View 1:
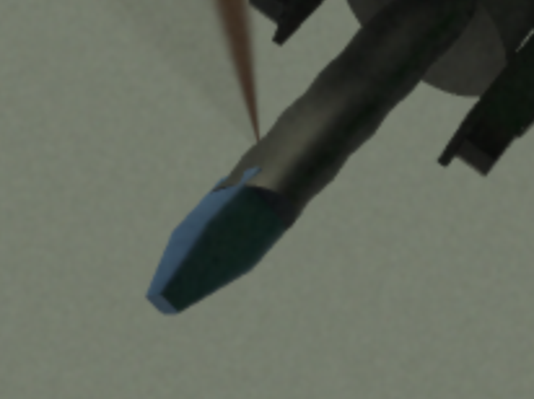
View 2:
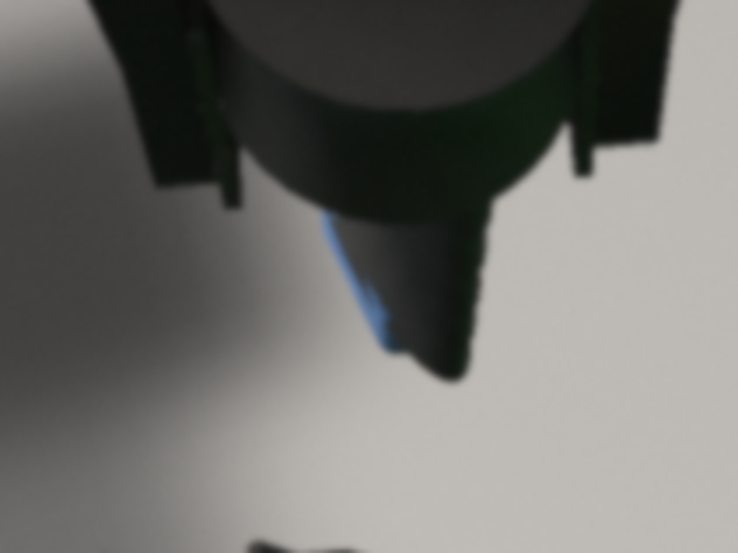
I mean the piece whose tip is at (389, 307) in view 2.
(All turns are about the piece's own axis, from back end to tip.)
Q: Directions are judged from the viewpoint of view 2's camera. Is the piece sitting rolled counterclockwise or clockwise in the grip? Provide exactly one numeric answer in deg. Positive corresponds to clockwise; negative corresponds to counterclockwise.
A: -21.1
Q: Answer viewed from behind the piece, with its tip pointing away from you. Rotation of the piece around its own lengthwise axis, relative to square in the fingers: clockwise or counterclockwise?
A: counterclockwise
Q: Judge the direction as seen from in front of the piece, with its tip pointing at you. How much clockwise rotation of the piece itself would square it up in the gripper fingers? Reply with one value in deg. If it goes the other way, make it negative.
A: -21.1
